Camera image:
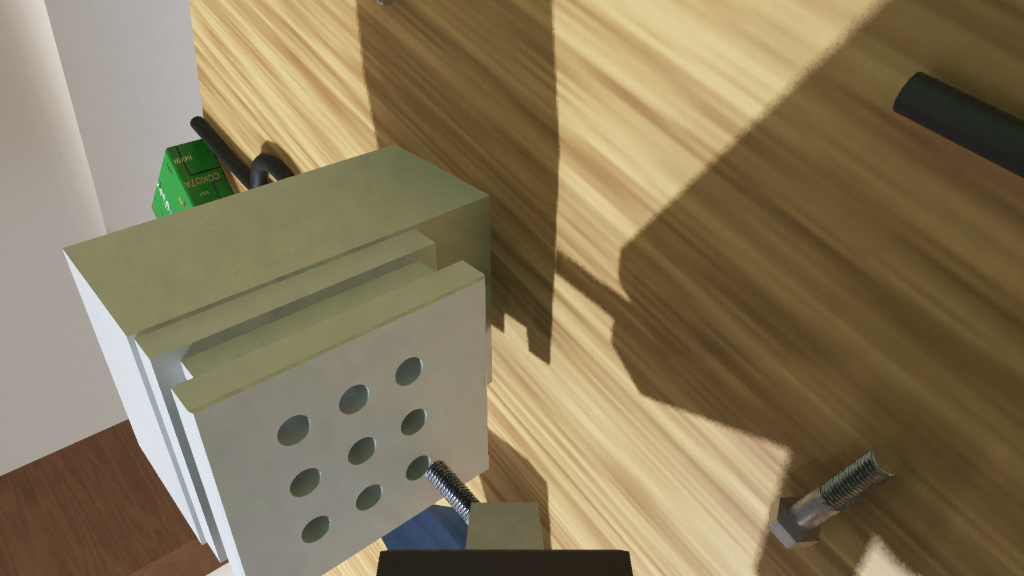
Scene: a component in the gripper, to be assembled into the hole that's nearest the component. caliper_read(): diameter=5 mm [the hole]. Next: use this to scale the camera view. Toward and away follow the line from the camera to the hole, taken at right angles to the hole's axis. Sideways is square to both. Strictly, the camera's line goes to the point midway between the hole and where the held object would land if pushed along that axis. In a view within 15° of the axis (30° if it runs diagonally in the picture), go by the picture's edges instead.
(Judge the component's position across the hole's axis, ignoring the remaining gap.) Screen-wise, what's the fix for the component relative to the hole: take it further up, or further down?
Take it further down on the screen.

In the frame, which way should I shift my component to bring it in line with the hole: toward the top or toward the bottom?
bottom

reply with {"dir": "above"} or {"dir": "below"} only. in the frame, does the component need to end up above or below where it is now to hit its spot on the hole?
{"dir": "below"}

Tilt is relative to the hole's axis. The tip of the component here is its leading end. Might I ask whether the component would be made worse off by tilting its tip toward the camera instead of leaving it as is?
Yes

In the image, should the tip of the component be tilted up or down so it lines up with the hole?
down

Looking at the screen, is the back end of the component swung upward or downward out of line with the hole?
downward

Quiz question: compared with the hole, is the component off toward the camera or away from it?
Away from it
